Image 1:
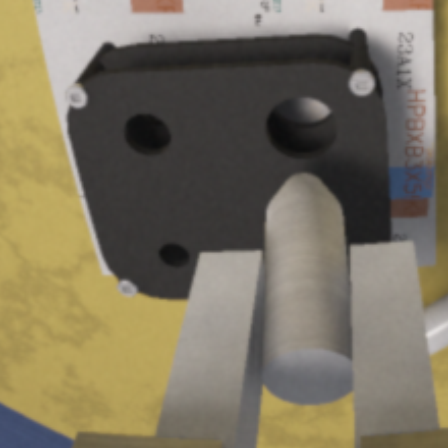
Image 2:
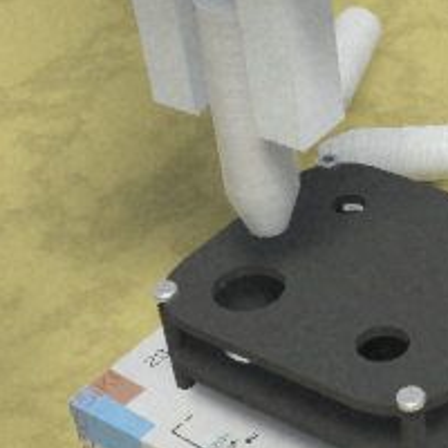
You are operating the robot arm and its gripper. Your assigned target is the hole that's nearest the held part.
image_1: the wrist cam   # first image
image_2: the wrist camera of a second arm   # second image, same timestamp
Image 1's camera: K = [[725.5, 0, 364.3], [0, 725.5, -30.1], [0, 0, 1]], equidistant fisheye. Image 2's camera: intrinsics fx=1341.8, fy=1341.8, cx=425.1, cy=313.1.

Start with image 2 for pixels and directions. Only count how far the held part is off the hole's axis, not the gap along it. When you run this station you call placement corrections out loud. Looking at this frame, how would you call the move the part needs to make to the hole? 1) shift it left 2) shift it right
1

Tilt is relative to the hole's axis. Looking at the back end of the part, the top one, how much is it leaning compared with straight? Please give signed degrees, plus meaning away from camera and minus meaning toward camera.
+4°

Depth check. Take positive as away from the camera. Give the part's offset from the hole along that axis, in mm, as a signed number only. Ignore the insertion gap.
+6.8
